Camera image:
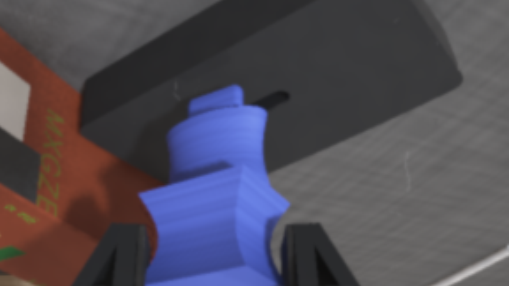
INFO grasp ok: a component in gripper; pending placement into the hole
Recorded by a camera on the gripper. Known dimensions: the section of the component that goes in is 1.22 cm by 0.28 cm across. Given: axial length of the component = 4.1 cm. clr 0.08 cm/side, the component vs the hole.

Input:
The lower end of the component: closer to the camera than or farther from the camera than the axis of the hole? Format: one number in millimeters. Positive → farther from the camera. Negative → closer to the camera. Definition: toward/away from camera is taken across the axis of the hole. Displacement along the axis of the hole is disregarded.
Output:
-11.7
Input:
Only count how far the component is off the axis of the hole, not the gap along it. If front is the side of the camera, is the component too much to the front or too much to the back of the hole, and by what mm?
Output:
Too much to the front, 11.7 mm.
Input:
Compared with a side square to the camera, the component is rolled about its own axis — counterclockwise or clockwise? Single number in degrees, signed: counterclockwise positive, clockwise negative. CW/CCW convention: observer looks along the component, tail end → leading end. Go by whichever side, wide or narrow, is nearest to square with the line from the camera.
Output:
31
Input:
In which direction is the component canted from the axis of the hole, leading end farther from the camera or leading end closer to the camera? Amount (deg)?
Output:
1° closer
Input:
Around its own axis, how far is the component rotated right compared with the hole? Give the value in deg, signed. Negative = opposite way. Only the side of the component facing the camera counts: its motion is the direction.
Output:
6
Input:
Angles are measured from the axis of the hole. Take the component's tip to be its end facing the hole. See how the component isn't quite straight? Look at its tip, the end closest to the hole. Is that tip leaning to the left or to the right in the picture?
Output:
Right
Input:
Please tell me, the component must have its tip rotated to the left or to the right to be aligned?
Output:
To the left.
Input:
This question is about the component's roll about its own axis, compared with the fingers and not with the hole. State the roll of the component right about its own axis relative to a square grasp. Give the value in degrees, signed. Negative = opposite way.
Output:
-31
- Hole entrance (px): [261, 106]
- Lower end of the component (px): [215, 96]
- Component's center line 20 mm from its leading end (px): [215, 184]
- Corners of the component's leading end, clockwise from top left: [187, 101], [236, 84], [243, 91], [194, 107]
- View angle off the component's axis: 54°
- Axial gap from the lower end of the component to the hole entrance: 4.6 mm
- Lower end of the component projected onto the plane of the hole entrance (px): [213, 78]
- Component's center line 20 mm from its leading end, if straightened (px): [222, 183]
